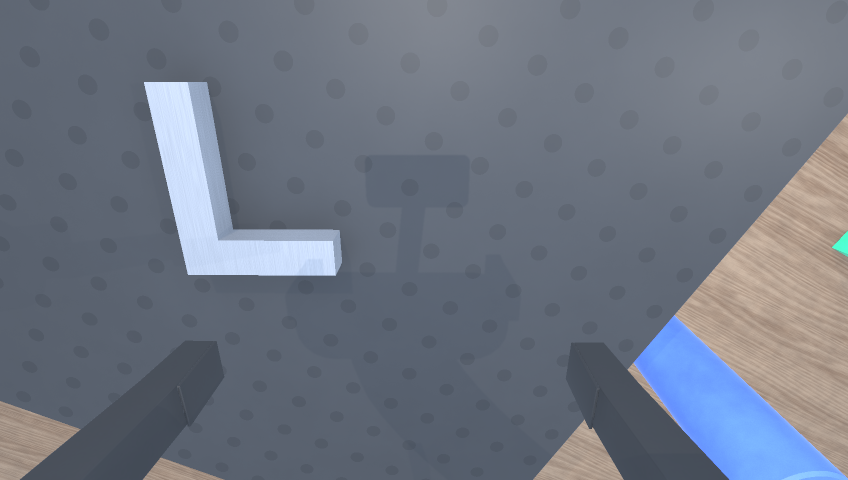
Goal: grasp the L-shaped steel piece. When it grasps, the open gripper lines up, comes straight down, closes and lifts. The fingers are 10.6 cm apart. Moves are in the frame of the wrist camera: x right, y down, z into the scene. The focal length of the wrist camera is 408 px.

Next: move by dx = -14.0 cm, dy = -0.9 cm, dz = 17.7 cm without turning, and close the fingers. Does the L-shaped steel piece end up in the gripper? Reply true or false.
false
